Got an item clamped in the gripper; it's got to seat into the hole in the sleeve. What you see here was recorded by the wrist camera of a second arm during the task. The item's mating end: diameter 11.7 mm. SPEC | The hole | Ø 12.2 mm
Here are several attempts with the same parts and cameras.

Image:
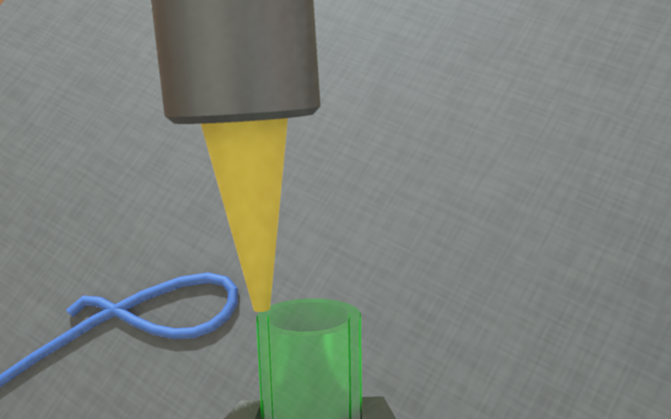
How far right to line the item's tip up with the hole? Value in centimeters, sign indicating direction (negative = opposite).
+0.67
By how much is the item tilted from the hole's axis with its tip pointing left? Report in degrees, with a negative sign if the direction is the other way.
-2
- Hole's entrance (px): (308, 315)
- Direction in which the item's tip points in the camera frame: [0.06, 0.97, 0.22]

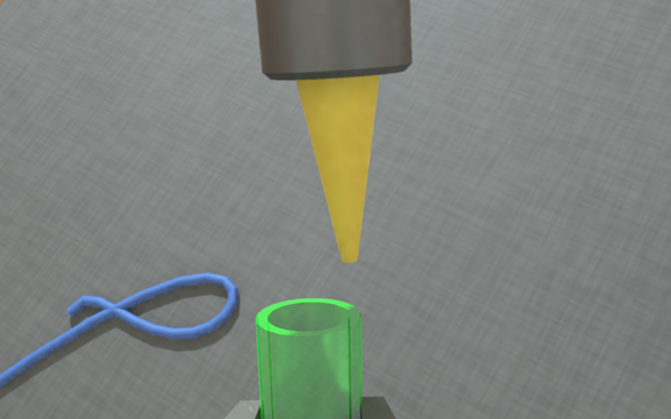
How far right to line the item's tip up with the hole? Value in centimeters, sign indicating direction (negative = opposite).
-0.62
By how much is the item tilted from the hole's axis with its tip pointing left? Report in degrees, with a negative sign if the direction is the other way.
-3
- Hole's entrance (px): (308, 315)
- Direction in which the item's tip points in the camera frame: [0.06, 0.96, 0.28]

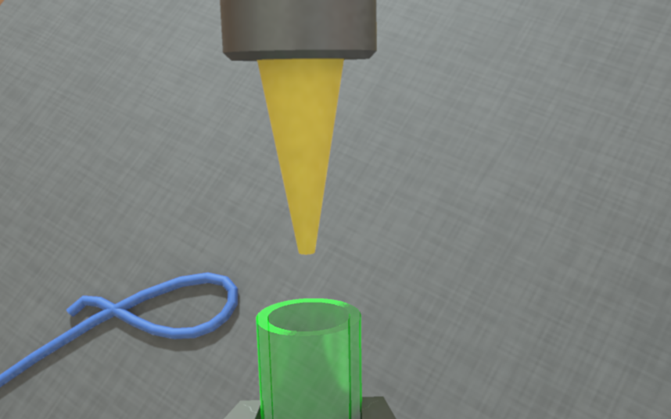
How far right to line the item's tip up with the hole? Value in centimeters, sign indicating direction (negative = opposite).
0.00
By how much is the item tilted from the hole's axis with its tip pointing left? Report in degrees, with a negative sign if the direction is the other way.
0
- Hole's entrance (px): (308, 315)
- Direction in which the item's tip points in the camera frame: [0.01, 0.97, 0.24]

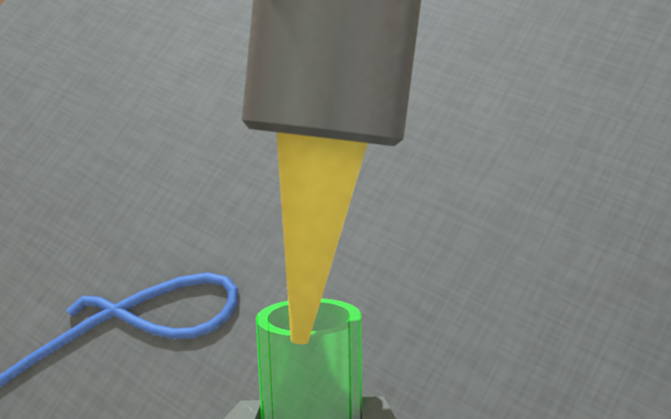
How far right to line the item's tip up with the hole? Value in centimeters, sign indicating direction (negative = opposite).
+0.14
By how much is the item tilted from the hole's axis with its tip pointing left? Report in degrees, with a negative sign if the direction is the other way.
+8
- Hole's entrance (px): (308, 315)
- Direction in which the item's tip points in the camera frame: [-0.12, 0.98, 0.14]

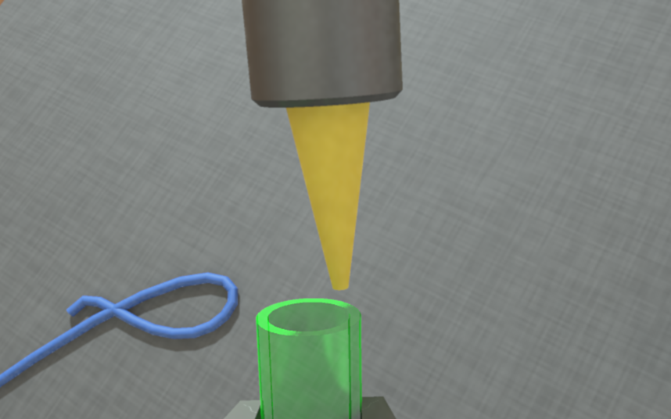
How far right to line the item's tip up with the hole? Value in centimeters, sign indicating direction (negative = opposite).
-0.48
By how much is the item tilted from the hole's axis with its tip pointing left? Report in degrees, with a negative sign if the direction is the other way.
-3
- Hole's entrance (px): (308, 315)
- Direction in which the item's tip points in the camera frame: [0.06, 0.96, 0.26]

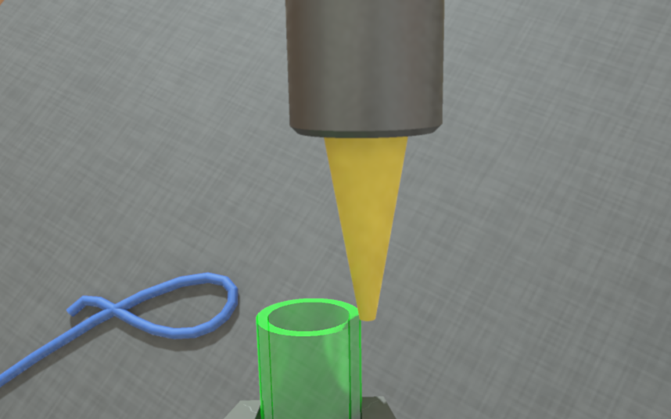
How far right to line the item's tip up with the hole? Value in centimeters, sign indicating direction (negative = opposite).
-0.86
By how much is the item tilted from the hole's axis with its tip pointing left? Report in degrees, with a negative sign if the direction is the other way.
0
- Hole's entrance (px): (308, 315)
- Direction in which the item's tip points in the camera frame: [0.01, 0.97, 0.24]

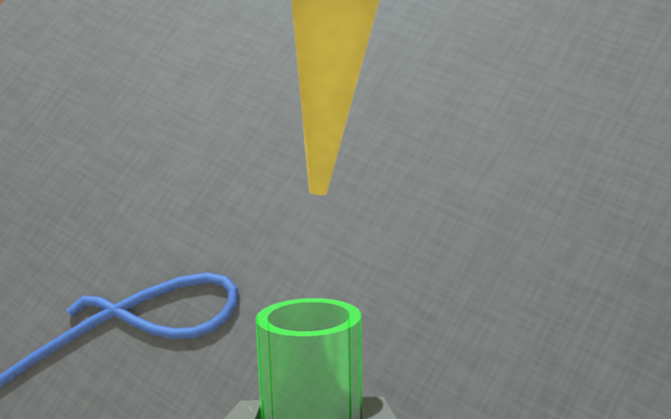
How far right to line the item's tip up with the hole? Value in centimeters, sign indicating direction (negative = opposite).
-0.18
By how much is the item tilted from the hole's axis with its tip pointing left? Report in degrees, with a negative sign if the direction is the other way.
+6
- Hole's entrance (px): (308, 315)
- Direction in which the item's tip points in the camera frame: [-0.10, 0.96, 0.28]

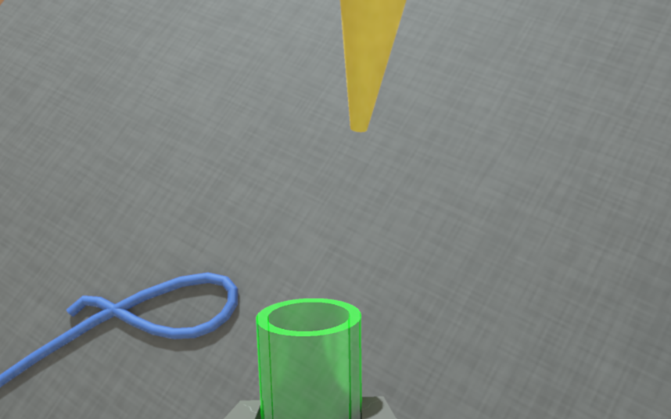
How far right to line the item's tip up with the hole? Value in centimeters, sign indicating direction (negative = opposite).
-0.77
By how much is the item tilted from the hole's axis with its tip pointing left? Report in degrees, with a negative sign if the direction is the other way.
+6
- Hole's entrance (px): (308, 315)
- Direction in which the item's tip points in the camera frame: [-0.09, 0.87, 0.49]
